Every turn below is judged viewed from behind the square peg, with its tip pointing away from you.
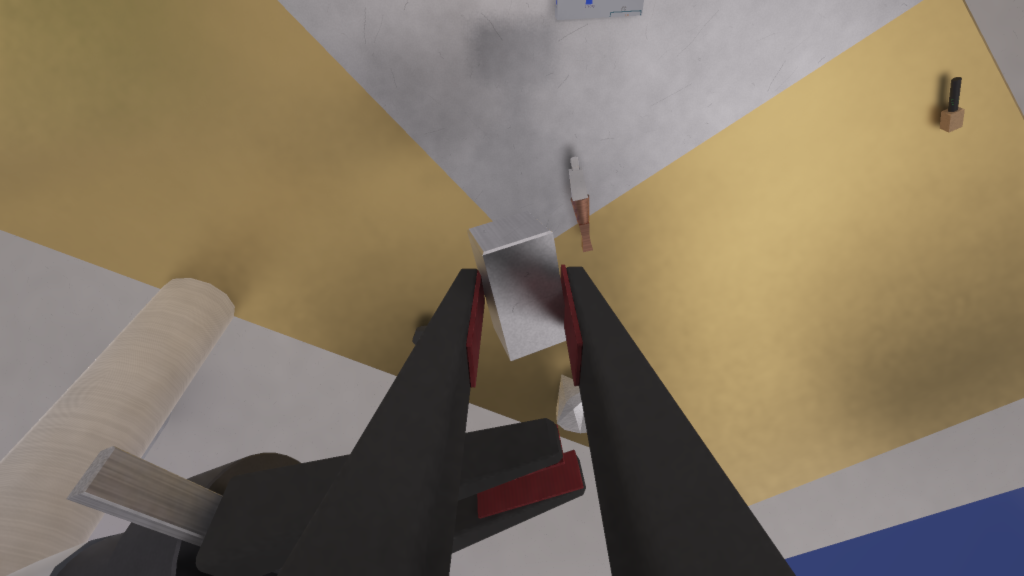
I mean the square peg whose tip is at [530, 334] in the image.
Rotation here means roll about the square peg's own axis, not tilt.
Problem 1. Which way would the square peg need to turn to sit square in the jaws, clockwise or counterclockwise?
clockwise
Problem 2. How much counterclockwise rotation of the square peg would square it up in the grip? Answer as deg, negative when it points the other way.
-18
